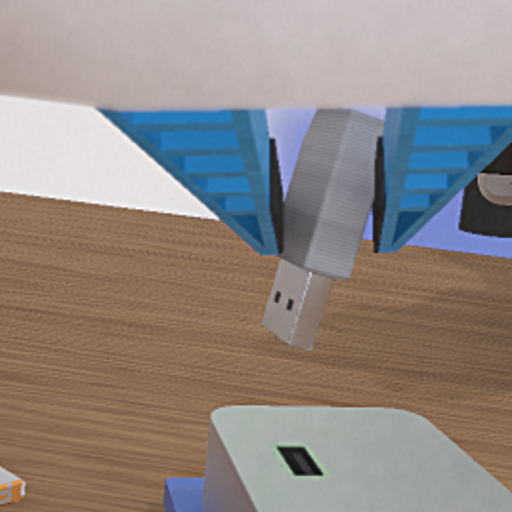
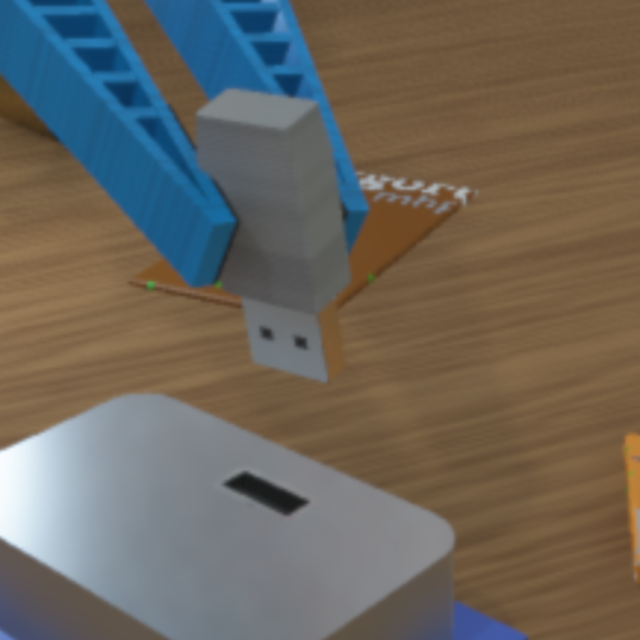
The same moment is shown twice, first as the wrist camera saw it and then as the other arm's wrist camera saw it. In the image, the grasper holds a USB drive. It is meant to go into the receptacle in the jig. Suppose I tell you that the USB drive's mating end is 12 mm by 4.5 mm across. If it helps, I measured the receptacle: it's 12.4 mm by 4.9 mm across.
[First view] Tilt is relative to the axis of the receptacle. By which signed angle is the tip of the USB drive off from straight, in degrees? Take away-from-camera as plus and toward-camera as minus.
-4°
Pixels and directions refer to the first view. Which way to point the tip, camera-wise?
Away from the camera.
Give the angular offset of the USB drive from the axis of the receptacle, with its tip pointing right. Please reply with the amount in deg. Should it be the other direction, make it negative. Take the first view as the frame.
-10
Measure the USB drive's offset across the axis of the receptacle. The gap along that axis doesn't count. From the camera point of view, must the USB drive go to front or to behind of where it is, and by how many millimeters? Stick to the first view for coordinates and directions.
To front, 2 mm
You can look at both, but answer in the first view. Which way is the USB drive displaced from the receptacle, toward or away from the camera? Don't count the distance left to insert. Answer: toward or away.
away
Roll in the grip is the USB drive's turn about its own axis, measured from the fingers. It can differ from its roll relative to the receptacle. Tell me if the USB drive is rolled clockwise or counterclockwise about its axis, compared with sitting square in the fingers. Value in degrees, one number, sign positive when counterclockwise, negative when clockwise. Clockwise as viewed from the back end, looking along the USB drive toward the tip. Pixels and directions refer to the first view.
26
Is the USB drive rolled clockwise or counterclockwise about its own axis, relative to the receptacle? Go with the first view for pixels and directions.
counterclockwise
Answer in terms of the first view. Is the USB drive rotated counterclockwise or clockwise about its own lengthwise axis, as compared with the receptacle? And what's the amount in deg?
counterclockwise, 8°
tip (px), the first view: [285, 337]
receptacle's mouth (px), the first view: [299, 460]
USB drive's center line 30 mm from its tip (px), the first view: [340, 159]
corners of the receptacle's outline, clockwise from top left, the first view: [275, 446], [303, 446], [324, 475], [294, 476]
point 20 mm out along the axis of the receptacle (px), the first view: [313, 339]
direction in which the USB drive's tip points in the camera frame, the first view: [-0.29, 0.96, 0.03]
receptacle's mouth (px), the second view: [265, 493]
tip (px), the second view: [299, 364]
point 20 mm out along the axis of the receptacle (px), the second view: [260, 360]
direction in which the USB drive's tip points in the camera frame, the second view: [0.19, 0.85, 0.50]
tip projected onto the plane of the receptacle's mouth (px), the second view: [302, 491]
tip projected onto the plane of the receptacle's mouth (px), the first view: [272, 452]
